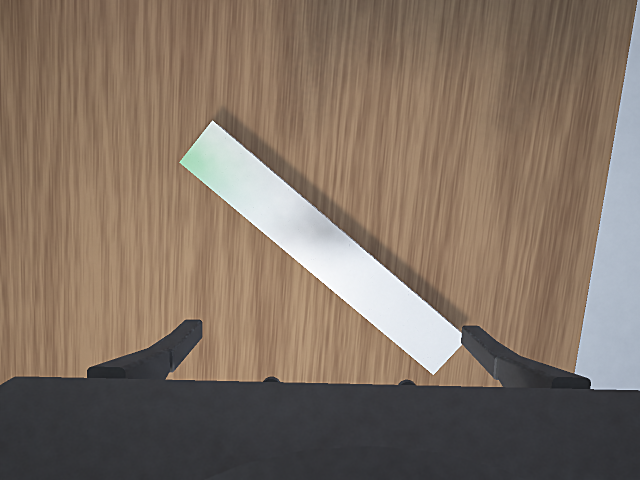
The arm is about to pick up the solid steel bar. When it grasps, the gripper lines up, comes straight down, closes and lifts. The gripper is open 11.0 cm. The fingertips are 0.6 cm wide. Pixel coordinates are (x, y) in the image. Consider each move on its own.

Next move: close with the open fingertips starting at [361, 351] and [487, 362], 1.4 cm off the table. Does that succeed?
No

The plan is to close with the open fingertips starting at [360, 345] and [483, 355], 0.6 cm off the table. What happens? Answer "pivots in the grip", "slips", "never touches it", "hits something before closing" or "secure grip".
slips
